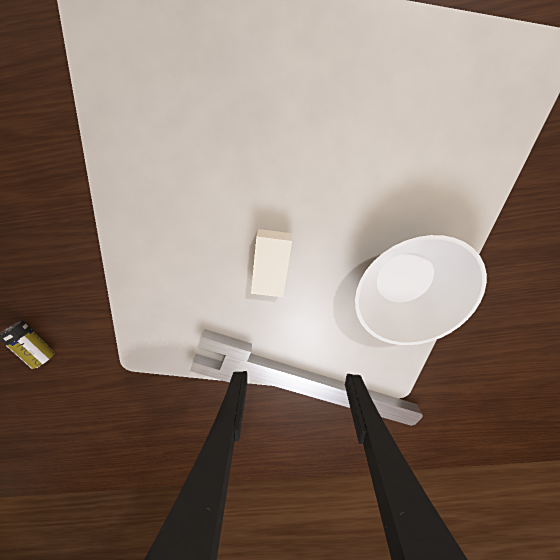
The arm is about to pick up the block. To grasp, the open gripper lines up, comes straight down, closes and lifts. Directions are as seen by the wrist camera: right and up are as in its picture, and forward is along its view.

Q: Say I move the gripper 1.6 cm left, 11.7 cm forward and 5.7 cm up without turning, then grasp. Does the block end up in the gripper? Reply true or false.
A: false

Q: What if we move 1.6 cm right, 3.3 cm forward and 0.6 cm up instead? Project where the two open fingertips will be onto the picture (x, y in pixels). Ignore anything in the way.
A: [279, 349] and [359, 351]

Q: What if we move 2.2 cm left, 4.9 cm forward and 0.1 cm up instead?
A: [222, 350] and [296, 352]
